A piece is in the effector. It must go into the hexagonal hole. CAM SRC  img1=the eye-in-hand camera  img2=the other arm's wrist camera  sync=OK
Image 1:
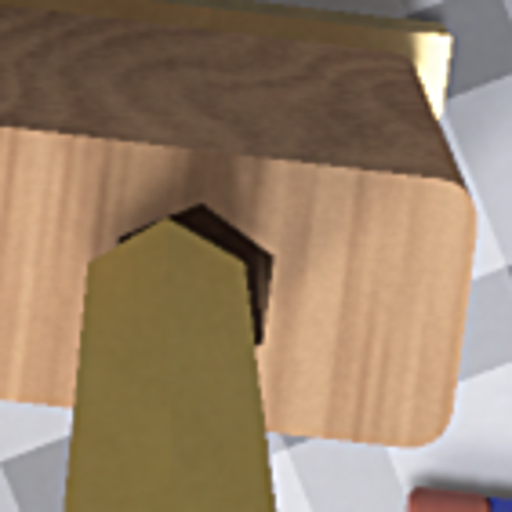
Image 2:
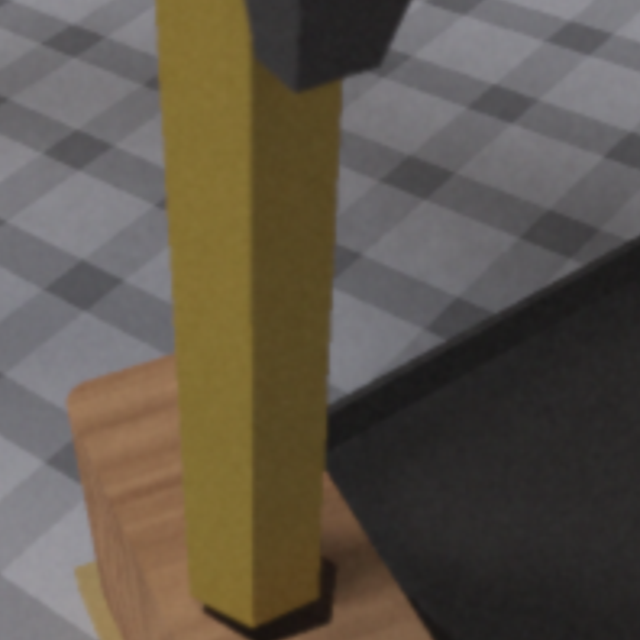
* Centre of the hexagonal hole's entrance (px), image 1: (190, 290)
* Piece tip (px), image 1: (165, 307)
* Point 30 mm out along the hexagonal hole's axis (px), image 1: (190, 415)
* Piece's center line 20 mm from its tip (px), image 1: (166, 383)
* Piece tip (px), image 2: (254, 567)
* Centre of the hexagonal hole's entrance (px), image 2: (270, 588)
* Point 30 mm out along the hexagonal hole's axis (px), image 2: (264, 454)
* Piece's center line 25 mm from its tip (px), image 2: (253, 457)
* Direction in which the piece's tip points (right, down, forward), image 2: [0.04, 0.70, 0.72]
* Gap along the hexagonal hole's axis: 2.4 mm
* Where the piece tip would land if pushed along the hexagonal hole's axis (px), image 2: (254, 577)
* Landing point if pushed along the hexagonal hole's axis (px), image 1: (165, 298)
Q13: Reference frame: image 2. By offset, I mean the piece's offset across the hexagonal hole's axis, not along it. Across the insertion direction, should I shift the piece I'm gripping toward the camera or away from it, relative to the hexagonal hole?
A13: I should shift it toward the camera.
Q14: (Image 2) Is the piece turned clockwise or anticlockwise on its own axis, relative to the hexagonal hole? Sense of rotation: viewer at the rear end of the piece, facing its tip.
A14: Anticlockwise
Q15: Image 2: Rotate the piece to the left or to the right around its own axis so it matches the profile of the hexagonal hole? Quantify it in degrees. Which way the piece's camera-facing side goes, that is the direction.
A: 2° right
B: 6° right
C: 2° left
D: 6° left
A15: D
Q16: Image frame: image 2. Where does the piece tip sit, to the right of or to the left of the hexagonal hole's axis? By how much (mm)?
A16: Left, 2.4 mm
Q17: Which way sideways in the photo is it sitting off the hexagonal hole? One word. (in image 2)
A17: left
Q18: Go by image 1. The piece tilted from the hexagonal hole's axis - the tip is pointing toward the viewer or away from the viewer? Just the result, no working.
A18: Away
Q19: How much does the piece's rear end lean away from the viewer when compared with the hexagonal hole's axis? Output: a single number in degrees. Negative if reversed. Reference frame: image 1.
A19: -2
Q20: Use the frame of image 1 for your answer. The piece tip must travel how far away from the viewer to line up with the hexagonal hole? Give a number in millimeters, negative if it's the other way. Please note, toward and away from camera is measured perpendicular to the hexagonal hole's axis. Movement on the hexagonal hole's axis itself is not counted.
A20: -1.1
